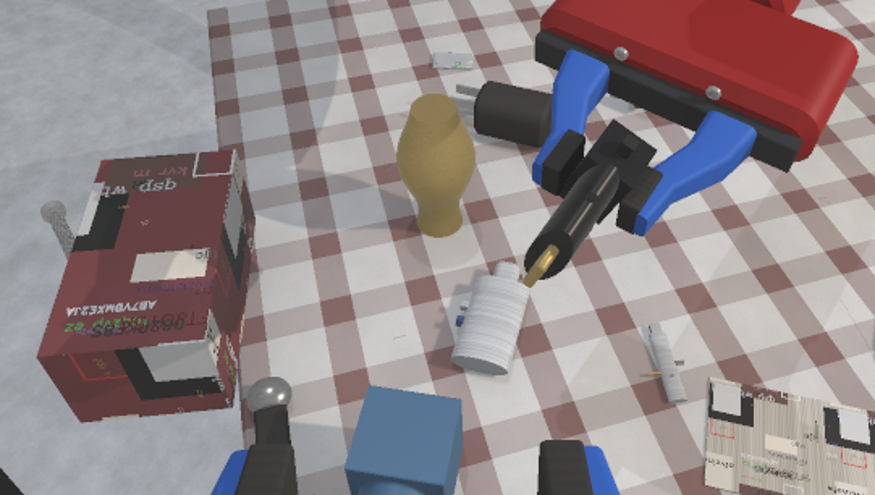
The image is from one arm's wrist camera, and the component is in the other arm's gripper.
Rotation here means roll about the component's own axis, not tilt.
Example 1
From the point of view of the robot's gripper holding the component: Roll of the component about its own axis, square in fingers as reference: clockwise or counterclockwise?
Counterclockwise
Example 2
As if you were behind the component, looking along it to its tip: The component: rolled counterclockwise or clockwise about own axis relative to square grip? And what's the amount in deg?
Counterclockwise, 18°
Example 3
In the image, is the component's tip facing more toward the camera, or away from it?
Toward
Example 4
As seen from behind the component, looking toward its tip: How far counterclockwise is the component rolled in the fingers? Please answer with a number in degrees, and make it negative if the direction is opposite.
18
